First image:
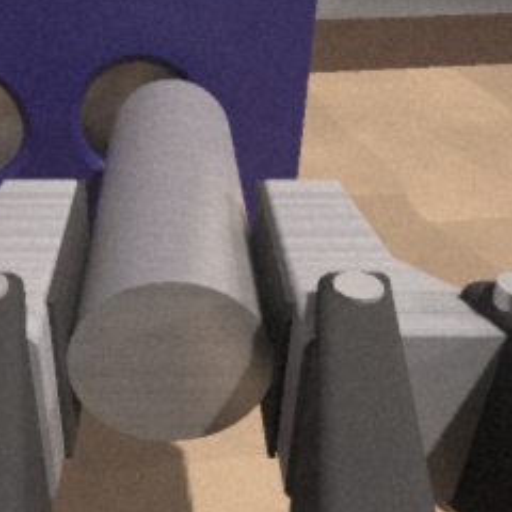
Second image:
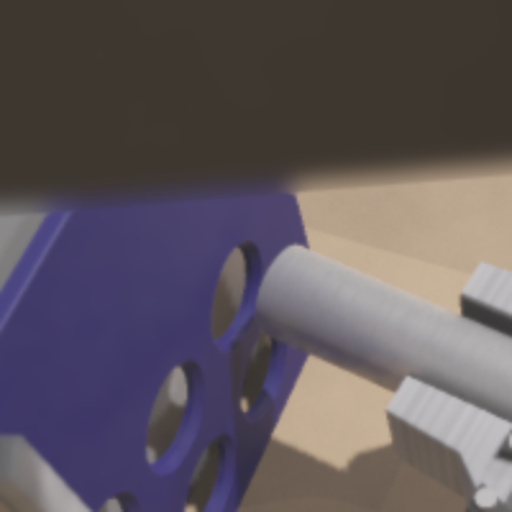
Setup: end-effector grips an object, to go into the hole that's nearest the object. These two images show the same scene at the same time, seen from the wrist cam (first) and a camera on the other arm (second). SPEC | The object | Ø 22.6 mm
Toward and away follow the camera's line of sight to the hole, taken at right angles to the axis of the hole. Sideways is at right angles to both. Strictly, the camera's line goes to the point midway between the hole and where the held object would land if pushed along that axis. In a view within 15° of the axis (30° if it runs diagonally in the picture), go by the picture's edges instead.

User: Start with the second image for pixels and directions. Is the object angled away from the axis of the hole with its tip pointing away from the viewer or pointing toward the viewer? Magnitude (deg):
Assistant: Away, 5°

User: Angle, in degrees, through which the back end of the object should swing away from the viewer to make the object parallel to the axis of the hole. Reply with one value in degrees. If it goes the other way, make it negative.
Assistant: 5

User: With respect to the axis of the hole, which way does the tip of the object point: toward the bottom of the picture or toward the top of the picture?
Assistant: Up

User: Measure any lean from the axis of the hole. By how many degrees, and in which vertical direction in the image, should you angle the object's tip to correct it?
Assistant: 8° down

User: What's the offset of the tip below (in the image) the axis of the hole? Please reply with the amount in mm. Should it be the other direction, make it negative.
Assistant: -4.3

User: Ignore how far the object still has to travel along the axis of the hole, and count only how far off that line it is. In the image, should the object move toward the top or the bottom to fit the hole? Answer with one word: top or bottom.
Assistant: bottom

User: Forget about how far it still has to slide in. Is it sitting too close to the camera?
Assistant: No

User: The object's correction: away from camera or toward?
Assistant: Toward the camera.

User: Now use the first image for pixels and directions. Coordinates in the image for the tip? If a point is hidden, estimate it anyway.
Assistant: [170, 138]

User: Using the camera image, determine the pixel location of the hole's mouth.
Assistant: [137, 122]

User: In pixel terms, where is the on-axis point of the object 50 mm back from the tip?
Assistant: [170, 282]

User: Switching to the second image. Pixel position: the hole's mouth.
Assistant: [237, 297]

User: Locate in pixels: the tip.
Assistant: [282, 290]

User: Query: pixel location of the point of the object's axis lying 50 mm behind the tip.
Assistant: [468, 372]

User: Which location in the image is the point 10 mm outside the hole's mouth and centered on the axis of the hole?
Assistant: [276, 307]

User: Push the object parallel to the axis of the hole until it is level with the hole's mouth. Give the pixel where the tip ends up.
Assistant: [246, 280]

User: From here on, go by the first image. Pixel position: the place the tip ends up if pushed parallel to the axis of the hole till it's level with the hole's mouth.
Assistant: [163, 121]

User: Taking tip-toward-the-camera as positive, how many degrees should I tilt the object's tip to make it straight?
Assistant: 3 degrees
